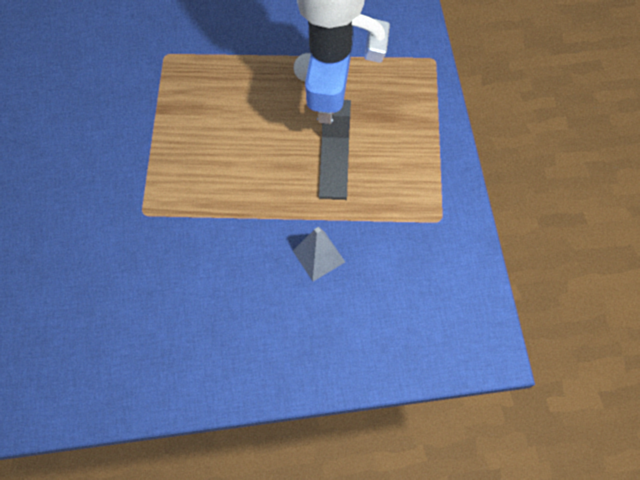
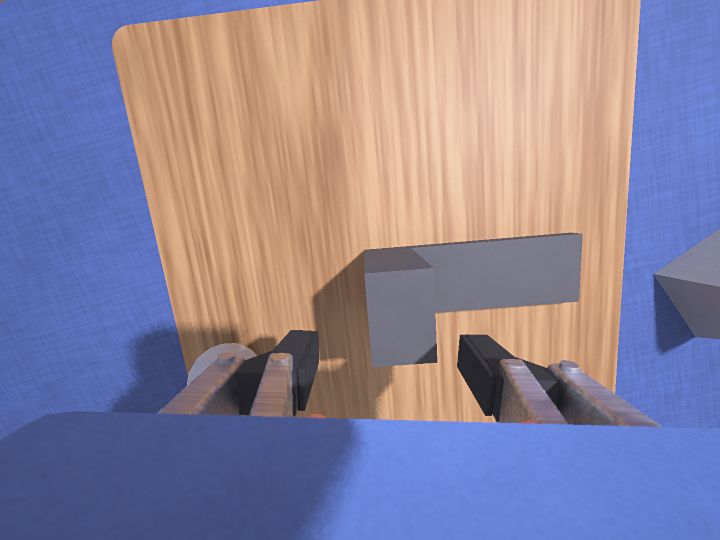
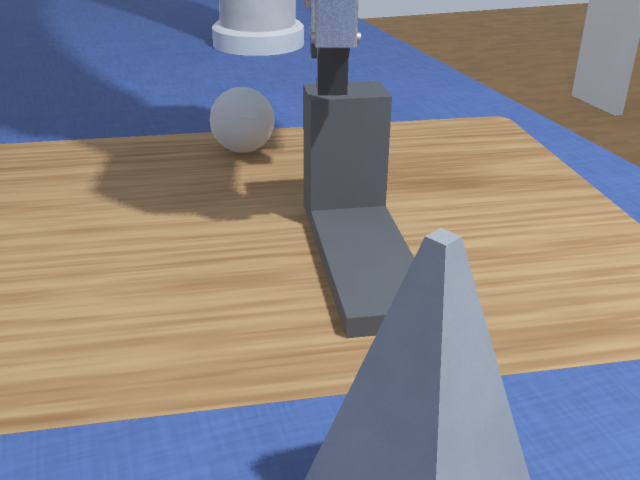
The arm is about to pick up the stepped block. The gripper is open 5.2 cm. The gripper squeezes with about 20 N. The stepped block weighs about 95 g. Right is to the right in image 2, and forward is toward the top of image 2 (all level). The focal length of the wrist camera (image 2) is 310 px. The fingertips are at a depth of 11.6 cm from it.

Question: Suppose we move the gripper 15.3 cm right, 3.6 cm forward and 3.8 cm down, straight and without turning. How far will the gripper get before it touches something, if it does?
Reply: About 3.1 cm

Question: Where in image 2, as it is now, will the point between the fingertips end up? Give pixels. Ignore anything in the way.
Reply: (712, 243)

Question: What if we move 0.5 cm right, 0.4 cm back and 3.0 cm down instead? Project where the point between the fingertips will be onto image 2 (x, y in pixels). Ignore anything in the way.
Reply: (393, 328)

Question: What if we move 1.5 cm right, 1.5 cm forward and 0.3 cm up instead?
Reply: (432, 312)
